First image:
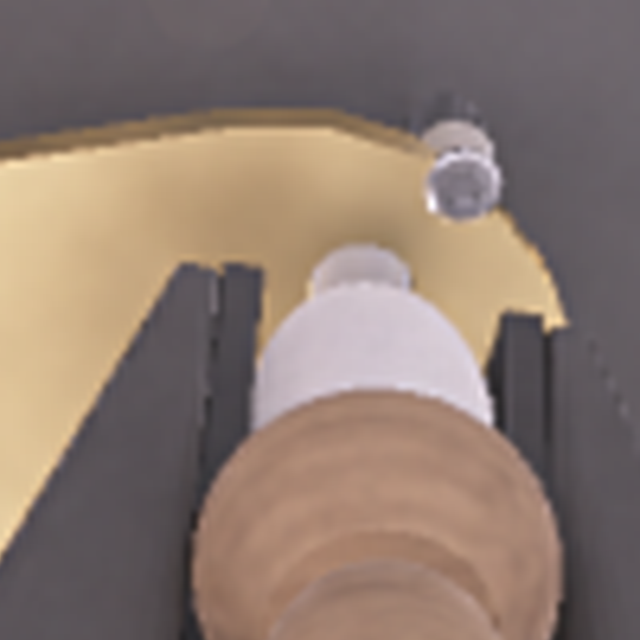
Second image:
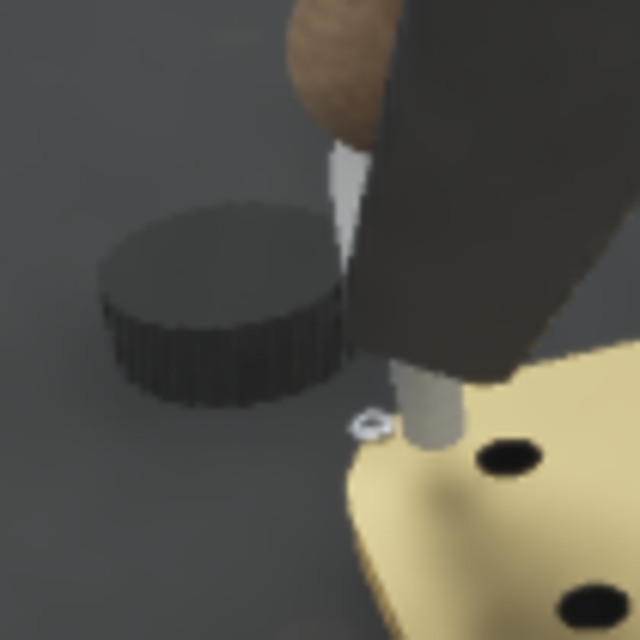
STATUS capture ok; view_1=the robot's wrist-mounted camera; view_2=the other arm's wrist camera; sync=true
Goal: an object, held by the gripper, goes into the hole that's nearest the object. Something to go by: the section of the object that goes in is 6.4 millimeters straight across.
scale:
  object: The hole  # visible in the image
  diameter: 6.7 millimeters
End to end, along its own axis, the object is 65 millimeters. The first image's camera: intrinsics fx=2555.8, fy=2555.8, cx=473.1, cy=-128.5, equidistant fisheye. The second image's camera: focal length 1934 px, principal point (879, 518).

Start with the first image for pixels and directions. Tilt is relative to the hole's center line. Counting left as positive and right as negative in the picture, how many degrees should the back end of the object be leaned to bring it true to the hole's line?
-1.7°

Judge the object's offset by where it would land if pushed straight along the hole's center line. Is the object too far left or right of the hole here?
right

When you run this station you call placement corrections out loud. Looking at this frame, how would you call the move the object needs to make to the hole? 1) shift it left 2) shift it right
1

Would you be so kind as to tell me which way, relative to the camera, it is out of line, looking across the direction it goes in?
Toward the camera
